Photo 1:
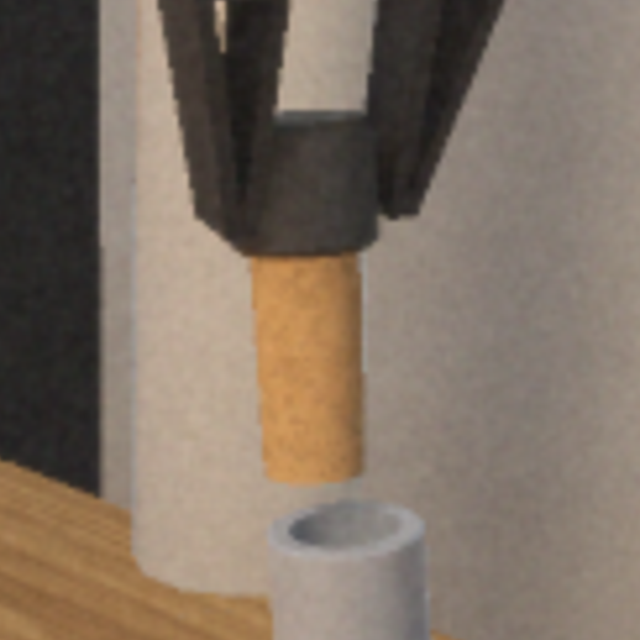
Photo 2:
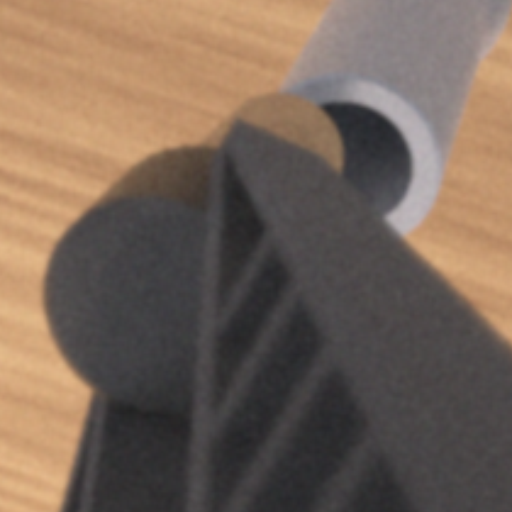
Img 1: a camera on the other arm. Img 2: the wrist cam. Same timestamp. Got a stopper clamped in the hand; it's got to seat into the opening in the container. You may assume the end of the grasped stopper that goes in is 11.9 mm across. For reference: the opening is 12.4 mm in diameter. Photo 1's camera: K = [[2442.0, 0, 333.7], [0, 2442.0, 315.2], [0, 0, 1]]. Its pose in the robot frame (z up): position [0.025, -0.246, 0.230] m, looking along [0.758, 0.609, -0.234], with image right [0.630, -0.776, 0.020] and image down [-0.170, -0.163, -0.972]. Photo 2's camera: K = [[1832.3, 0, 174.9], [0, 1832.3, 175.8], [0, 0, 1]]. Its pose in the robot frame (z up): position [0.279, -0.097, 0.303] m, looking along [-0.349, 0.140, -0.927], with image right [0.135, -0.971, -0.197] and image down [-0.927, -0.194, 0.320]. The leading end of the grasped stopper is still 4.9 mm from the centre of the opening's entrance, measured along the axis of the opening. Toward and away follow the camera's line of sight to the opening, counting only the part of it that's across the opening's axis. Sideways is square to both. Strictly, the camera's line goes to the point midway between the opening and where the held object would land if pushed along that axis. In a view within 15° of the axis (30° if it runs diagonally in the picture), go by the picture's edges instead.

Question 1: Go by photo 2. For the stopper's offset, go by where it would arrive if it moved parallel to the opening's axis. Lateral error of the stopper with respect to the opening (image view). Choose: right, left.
Left
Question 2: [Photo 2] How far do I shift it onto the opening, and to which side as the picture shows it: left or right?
6 mm to the right
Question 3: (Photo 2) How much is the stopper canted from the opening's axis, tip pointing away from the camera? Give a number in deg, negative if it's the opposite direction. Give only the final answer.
4
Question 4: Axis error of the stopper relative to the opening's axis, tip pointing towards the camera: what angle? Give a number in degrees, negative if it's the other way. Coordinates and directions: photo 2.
-4
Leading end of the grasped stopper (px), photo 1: (315, 472)
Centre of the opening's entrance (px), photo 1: (345, 527)
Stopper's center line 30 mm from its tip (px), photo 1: (302, 202)
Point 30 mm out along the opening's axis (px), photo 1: (327, 260)
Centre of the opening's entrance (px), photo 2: (345, 164)
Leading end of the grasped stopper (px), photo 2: (280, 153)
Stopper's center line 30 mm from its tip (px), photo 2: (187, 268)
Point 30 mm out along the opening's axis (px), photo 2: (279, 311)
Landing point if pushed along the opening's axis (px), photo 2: (291, 133)
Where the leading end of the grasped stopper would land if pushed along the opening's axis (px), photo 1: (318, 513)
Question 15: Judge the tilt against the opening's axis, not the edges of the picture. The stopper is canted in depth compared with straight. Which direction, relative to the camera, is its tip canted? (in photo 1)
Toward the camera
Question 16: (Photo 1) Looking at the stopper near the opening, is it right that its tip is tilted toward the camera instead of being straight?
Yes
